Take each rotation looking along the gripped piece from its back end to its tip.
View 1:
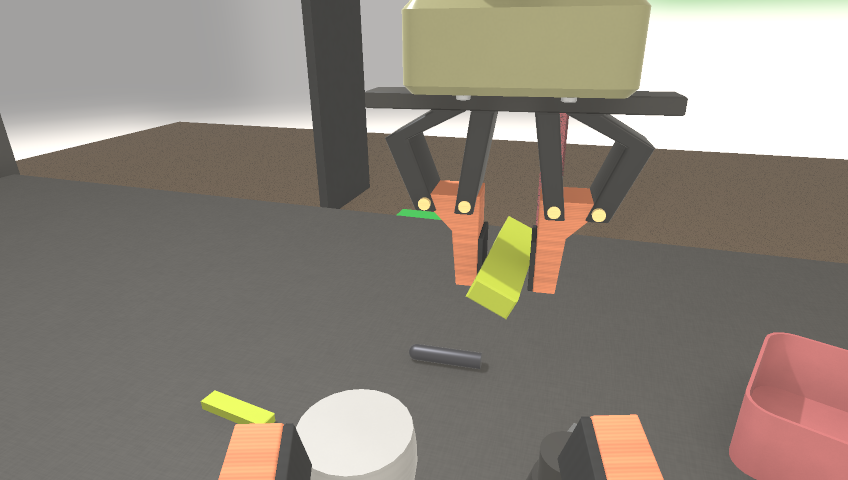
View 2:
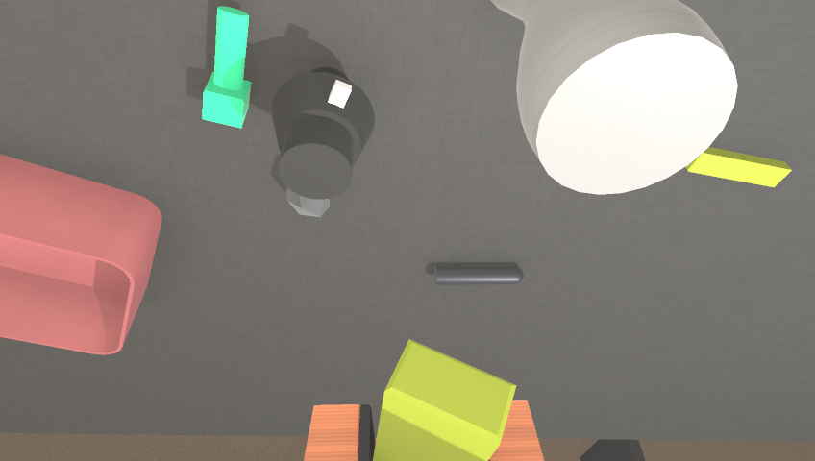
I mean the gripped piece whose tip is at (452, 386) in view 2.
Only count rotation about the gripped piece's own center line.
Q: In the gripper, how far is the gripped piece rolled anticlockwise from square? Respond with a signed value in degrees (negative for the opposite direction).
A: 25
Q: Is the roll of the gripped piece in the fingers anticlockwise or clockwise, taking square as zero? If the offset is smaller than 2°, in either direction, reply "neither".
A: Anticlockwise
